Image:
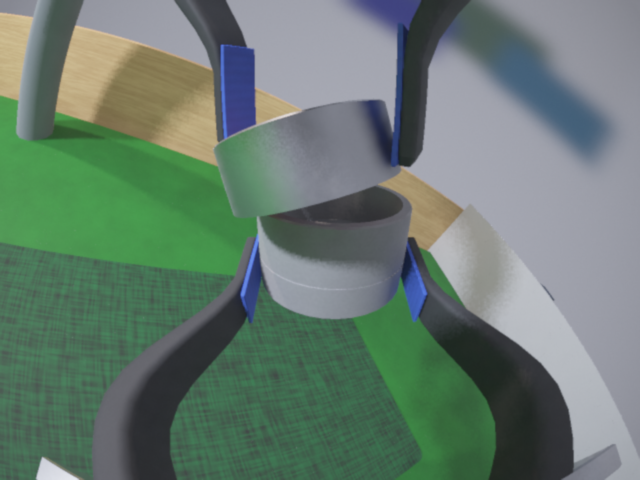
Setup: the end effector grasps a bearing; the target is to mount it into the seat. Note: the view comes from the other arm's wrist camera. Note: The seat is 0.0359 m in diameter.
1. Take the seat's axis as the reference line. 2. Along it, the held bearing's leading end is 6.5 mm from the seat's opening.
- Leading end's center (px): [316, 187]
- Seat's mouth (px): [334, 196]
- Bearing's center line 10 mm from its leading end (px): [303, 140]
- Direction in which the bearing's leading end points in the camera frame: [0.26, 0.92, 0.31]
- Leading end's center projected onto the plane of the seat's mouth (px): [315, 217]
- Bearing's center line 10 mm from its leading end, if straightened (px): [317, 139]

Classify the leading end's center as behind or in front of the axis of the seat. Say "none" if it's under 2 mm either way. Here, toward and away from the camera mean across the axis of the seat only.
In front

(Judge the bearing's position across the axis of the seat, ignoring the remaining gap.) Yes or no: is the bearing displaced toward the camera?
Yes

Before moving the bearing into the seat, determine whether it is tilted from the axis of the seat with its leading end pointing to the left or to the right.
Right

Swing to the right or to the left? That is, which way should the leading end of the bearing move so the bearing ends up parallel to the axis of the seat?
Left

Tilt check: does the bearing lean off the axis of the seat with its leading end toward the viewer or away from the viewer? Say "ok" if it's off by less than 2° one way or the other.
Toward

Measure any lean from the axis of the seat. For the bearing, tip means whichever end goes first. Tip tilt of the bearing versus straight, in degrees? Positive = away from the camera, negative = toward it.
-7°
